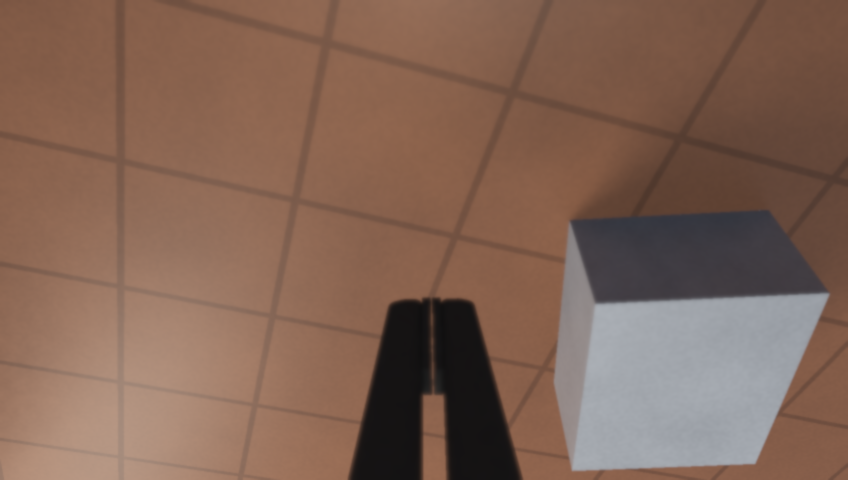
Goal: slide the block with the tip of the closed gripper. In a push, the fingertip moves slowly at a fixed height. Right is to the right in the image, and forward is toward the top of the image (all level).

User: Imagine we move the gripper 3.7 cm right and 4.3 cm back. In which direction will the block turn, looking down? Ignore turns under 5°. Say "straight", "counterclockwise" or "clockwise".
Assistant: counterclockwise

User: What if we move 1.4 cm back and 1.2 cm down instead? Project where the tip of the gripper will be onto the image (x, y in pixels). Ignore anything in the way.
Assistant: [430, 321]

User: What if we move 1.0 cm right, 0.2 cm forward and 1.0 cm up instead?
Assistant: [499, 348]

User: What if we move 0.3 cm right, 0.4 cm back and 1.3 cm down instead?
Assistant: [449, 272]

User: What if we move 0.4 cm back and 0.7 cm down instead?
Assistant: [430, 299]
